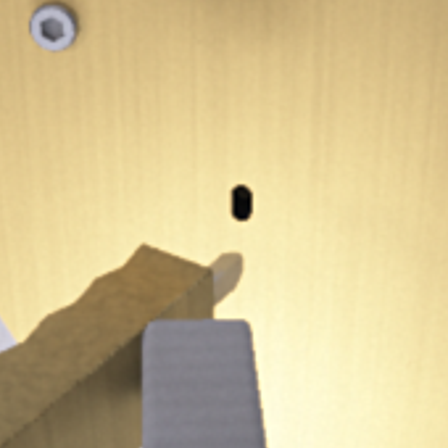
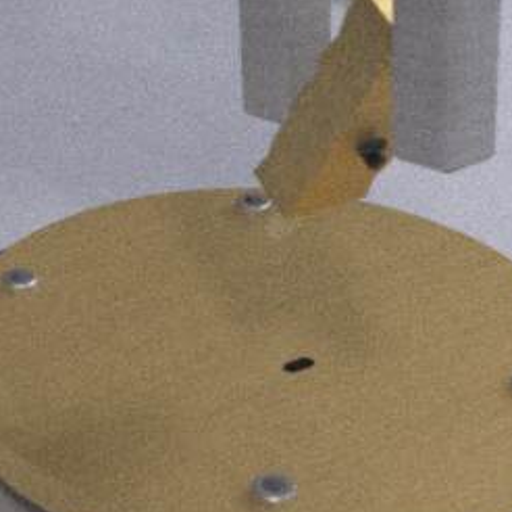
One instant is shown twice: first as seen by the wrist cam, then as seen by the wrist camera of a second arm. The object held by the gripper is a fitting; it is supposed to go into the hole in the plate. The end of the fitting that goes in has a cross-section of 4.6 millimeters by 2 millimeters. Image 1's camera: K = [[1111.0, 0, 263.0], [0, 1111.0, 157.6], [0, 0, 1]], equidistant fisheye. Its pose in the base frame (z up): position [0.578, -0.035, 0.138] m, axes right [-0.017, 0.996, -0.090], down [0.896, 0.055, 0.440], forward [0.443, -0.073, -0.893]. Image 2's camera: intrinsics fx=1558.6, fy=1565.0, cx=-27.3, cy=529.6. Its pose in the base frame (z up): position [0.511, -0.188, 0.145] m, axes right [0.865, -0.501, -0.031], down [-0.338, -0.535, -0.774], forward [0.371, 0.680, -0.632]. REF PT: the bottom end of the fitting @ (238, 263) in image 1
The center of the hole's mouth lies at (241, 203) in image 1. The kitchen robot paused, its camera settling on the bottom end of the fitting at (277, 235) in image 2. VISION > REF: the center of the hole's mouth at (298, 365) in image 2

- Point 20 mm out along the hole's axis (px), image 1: (221, 293)
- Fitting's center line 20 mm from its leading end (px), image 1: (118, 366)
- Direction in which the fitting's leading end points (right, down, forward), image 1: [0.53, -0.40, 0.75]
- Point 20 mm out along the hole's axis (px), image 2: (313, 240)
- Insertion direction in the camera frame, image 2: [0.03, 0.77, 0.63]
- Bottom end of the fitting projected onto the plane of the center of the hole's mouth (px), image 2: (264, 368)
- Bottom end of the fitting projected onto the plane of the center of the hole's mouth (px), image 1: (258, 170)
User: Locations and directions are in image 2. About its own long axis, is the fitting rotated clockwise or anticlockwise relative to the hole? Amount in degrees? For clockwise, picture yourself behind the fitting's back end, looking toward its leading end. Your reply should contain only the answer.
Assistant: 0°
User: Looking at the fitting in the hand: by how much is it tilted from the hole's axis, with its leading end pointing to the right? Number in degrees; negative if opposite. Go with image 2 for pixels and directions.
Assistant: -19
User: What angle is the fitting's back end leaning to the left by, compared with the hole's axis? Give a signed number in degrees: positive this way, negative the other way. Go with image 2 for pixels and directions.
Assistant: -19
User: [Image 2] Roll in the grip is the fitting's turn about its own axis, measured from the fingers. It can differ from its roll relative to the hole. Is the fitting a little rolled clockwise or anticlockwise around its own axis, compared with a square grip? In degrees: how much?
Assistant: 1° anticlockwise
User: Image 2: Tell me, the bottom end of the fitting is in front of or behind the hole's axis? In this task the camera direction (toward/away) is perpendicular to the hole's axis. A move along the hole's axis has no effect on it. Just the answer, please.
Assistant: In front
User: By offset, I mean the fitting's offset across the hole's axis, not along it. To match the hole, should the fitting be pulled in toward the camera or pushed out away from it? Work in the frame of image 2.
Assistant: Pushed out
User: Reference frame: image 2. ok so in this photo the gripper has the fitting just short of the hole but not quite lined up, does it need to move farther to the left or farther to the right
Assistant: farther to the right
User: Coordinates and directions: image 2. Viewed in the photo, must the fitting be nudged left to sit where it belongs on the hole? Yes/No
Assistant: No
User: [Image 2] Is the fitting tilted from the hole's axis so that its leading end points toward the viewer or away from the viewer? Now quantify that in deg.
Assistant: 19° away
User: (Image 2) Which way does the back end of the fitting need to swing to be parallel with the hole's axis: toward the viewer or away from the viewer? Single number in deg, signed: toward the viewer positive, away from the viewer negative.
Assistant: -19
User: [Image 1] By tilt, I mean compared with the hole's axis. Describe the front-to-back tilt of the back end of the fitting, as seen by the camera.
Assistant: Leaning away from the camera
